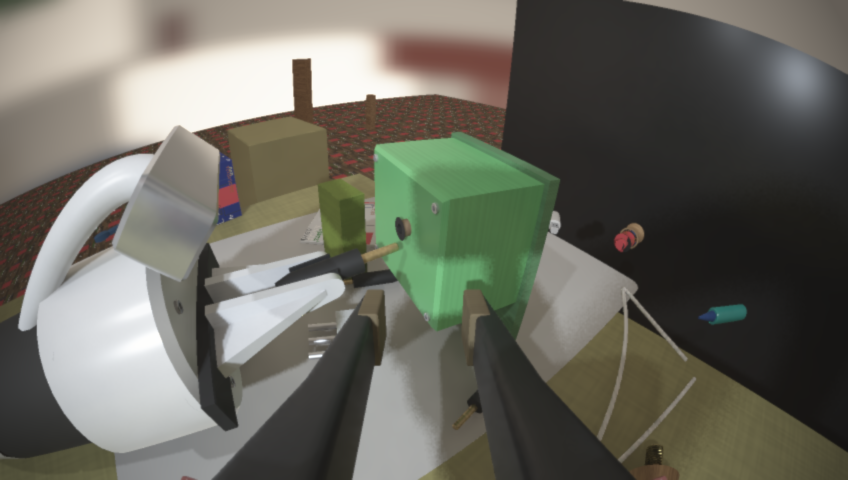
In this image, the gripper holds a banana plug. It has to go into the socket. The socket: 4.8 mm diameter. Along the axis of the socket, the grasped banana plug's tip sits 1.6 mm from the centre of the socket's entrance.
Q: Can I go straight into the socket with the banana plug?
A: Not yet. Tilt the banana plug's rear end 7 degrees up in the image, pivoting on its tip. Shift the banana plug 7.3 mm up in the image and 3.0 mm toward the camera. Then guide it straight in.
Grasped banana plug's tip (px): [397, 246]
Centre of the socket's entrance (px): [399, 228]
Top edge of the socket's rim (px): [398, 223]
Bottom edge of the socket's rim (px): [401, 234]
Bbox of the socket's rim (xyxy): [397, 223, 402, 234]
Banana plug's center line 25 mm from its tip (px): [345, 265]
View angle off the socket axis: 69 degrees
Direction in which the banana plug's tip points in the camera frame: [0.87, -0.33, 0.38]
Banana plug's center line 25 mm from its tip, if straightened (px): [343, 258]
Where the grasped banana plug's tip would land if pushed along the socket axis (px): [401, 245]
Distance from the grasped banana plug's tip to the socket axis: 7.8 mm
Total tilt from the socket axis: 8 degrees
